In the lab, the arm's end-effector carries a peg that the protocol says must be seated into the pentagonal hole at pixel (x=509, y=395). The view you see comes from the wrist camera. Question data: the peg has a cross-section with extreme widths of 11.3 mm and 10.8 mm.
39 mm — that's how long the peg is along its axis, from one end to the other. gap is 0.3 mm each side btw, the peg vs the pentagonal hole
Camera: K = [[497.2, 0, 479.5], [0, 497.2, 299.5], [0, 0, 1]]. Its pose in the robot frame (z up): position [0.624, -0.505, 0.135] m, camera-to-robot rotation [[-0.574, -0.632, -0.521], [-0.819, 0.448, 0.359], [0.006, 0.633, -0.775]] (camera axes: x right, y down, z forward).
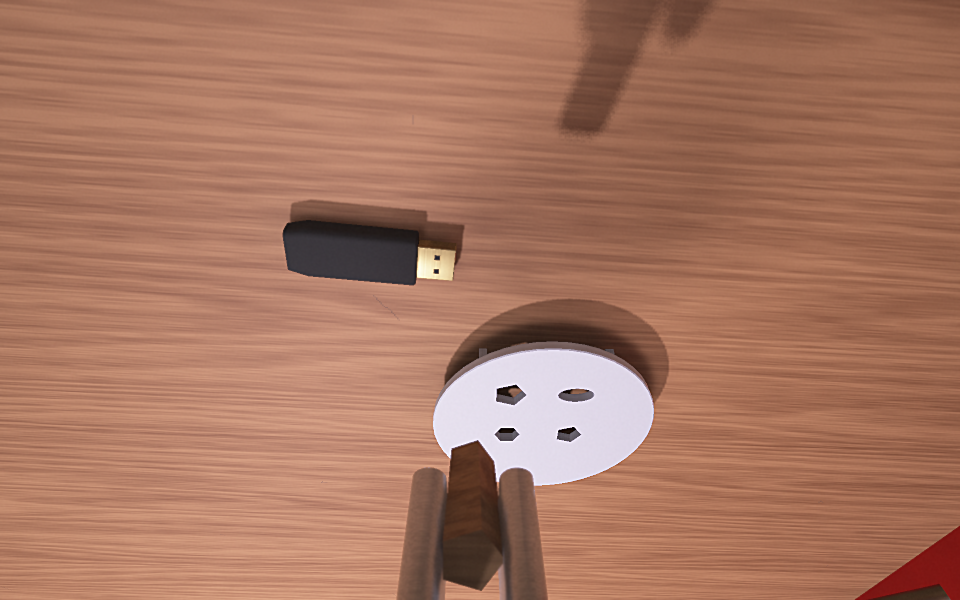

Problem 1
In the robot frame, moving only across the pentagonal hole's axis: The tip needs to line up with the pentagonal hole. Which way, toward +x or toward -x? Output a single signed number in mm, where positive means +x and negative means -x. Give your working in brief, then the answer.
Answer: Move to the right ≈ 12.4 mm, along [-0.54, -0.84, 0.00]
Move further from the camera ≈ 35.9 mm, along [-0.84, 0.54, 0.00]
x: 12.4 × -0.54 + 35.9 × -0.84 = -36.9 mm
So: -36.9
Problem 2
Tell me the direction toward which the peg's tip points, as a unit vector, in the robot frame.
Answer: [-0.44, 0.32, -0.84]
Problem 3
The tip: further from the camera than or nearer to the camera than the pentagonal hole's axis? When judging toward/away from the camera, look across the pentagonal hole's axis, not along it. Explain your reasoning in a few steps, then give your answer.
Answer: Tip at (470, 461), pentagonal hole at (509, 395)
Gap along the axis ≈ 50.8 mm
Pushed straight in, it lands at (471, 325)
Its miss has a component of 70.9 px nearer to the camera
Scale that way ≈ 1.98 px/mm
Offset = 70.9 / 1.98 = 35.8 mm
So: Nearer
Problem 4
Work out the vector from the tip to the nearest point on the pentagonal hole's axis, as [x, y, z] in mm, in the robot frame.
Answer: [-36.9, 9.0, 0.0]
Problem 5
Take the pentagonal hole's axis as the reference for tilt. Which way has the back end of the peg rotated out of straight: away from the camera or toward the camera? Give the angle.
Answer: Toward the camera, 33°
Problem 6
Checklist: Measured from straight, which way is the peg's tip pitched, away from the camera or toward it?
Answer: The tip is pitched 33° away from the camera.
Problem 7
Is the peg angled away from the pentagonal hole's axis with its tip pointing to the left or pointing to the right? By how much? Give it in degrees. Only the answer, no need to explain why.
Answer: 2 degrees left
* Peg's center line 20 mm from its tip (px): (470, 502)
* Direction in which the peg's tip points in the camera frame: [-0.02, -0.11, 0.99]
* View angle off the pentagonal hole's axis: 50 degrees
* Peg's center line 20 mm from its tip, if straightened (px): (469, 542)
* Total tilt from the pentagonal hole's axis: 33 degrees
